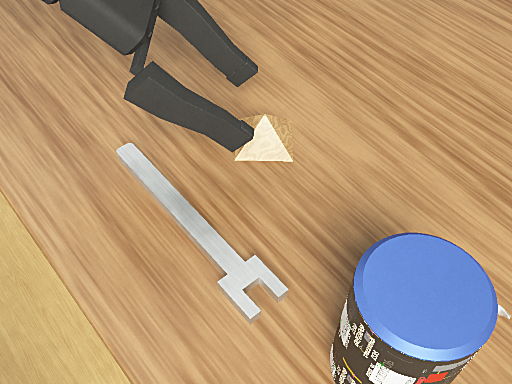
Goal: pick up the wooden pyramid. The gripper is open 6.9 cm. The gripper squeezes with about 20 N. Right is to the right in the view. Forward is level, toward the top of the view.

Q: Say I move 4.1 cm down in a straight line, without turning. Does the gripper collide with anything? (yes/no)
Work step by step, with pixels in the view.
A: Path of the gripper's tip: (245, 106) to (245, 140)
Height above the table: 3.4 cm to -0.7 cm
After 2.5 cm, a finger hits the table at (237, 102).
Answer: yes
